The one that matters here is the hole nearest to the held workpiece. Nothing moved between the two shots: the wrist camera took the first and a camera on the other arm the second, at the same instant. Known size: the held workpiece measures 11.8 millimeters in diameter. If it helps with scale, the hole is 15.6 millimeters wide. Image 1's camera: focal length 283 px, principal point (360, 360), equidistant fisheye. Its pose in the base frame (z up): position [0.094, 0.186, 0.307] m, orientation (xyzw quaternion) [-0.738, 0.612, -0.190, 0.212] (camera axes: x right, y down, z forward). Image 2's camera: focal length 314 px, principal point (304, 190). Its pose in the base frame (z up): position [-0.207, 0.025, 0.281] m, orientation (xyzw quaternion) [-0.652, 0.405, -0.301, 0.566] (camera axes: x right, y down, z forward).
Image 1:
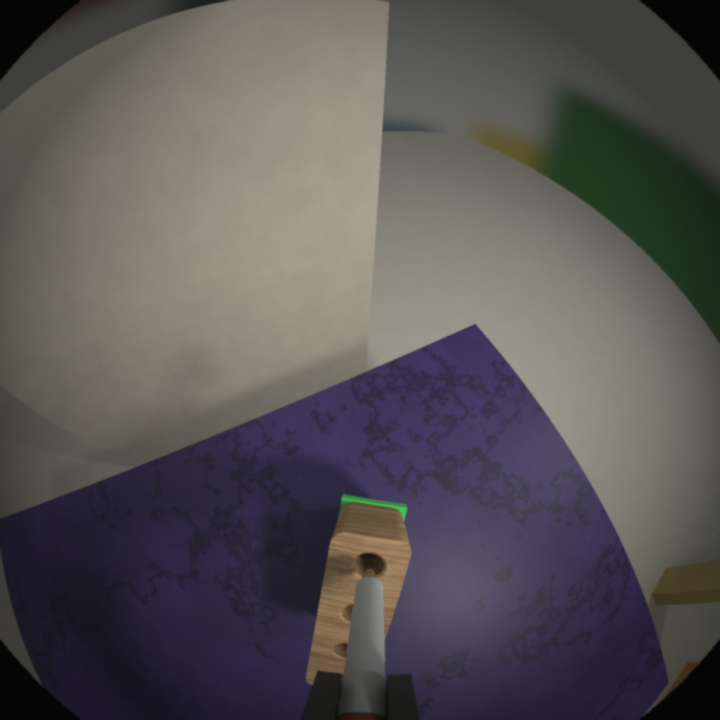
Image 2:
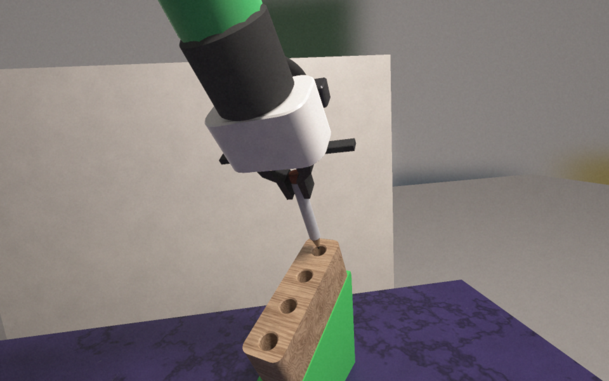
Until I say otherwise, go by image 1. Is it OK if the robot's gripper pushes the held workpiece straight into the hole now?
Yes. It's lined up and straight, so guide it straight in.

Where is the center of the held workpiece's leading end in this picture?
(370, 567)

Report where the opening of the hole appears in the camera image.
(368, 566)

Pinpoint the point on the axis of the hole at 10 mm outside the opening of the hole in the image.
(367, 577)

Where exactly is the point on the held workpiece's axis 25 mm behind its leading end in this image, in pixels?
(368, 596)

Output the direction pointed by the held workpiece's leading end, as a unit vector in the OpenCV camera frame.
[0.05, 0.17, 0.98]

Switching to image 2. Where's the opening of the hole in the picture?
(318, 250)

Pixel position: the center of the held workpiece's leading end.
(318, 248)

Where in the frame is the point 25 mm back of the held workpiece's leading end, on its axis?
(313, 231)

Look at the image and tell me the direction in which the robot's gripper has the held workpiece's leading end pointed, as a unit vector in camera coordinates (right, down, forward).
[0.26, 0.82, 0.51]

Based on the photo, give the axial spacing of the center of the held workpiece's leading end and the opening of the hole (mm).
1.5

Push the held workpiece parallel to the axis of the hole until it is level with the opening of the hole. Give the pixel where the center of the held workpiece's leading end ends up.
(319, 249)

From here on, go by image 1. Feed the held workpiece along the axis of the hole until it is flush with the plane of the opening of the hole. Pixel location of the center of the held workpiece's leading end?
(370, 565)
